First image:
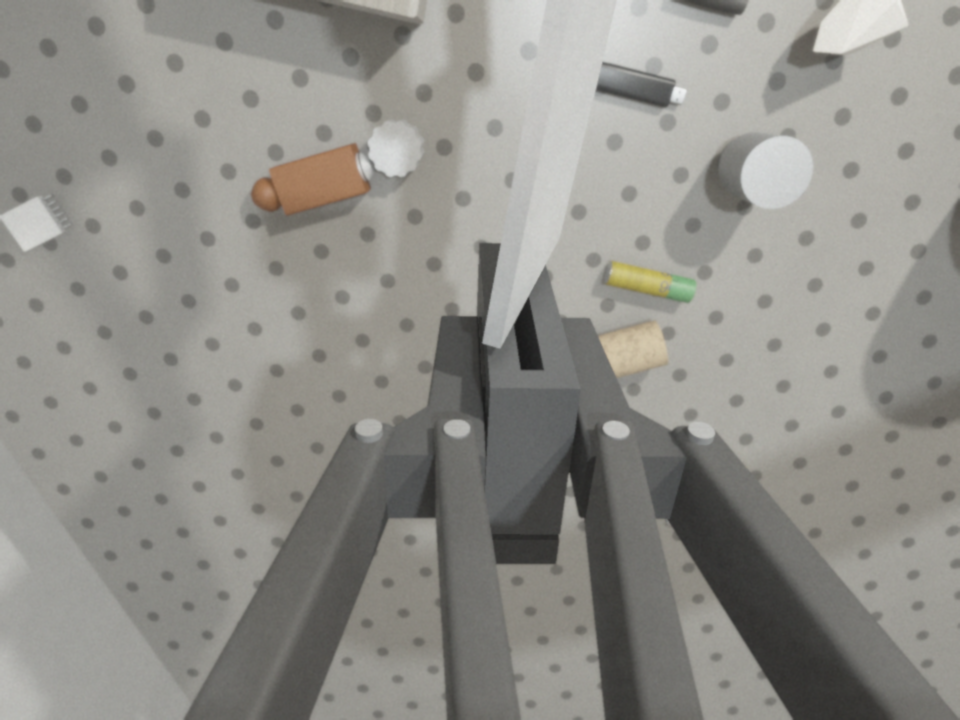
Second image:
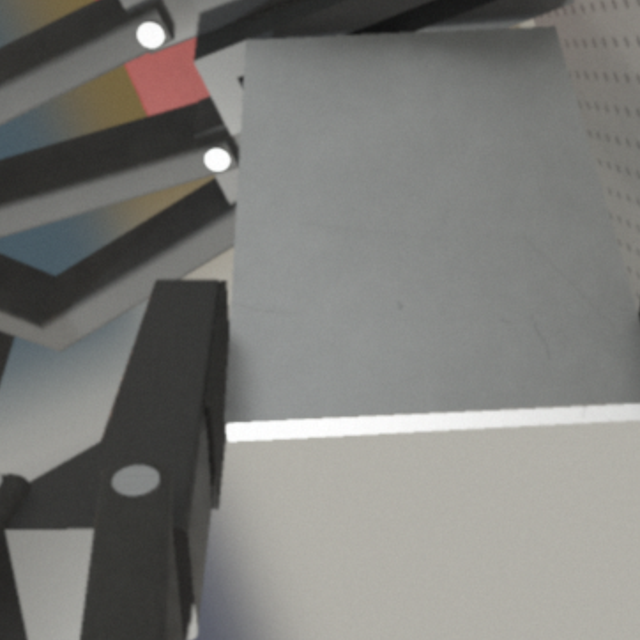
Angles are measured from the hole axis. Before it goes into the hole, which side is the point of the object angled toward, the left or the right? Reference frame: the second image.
It's angled toward the right.
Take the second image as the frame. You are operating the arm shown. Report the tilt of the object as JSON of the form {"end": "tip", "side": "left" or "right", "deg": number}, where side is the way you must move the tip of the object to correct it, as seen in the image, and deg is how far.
{"end": "tip", "side": "left", "deg": 3}
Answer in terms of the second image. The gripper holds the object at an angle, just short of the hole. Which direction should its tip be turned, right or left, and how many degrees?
Left, 3 degrees
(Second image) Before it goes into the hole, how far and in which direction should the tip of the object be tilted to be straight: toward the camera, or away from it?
7° away from the camera
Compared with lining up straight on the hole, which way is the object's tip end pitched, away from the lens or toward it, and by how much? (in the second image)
Toward the lens, 7°
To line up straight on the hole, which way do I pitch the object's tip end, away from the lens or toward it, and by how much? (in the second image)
Away from the lens, 7°
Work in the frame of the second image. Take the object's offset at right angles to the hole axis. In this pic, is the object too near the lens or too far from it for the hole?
Too far
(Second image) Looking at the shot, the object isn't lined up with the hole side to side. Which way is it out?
Right
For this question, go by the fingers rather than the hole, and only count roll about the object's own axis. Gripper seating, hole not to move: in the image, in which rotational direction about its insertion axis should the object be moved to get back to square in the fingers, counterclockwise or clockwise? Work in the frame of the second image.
Clockwise
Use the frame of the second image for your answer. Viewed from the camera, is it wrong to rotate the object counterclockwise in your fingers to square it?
Yes
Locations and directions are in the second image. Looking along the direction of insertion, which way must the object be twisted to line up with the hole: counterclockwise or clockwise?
counterclockwise
